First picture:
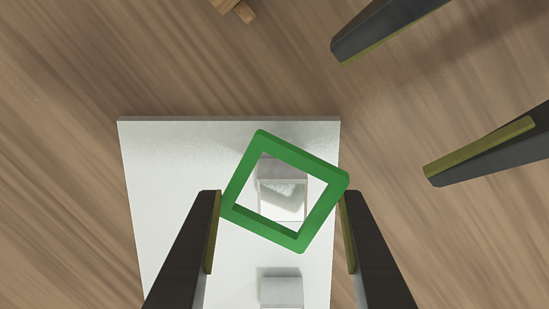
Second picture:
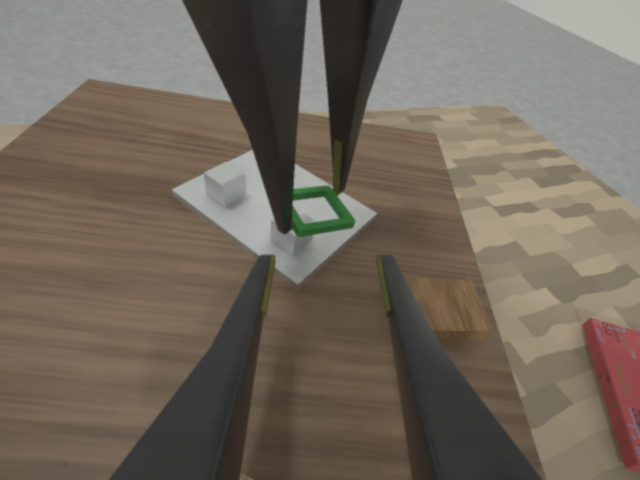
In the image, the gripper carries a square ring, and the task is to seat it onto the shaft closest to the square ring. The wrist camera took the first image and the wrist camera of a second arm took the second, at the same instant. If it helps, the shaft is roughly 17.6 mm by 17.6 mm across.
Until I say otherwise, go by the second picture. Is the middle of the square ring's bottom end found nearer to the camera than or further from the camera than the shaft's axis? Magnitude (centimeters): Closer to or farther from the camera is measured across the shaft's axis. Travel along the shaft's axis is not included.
nearer, 0.67 cm
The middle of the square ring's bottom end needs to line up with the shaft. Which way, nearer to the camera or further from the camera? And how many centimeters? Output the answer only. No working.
further, 0.67 cm
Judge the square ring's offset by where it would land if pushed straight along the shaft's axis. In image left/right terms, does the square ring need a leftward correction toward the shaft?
Yes
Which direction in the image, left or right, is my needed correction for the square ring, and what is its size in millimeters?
Left, 10.2 mm
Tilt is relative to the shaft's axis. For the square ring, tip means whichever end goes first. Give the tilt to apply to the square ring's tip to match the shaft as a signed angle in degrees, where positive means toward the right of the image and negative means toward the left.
+4°
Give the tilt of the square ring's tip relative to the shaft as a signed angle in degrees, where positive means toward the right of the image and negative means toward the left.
-4°
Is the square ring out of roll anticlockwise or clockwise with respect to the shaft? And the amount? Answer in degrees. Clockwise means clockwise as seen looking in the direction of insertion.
clockwise, 27°
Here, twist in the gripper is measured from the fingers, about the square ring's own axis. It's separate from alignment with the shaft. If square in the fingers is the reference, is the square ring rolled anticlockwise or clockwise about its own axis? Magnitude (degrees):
clockwise, 27°
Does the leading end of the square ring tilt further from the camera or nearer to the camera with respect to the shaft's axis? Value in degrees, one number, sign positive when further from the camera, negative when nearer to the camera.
-4
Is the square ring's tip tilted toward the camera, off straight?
Yes.
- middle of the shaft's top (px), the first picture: [282, 202]
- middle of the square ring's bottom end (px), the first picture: [281, 190]
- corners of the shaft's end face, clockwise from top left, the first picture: [260, 183], [304, 183], [303, 221], [260, 221]
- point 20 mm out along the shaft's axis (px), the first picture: [282, 236]
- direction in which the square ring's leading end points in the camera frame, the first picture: [0.10, -0.43, 0.90]
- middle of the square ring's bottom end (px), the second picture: [314, 212]
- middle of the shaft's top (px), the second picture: [293, 218]
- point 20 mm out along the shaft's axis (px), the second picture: [297, 190]
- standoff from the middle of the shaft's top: 1.26 cm
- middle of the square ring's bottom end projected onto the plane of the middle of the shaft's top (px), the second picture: [311, 229]
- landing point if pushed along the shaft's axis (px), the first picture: [281, 171]
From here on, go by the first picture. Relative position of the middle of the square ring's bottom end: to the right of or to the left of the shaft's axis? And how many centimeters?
left, 0.02 cm
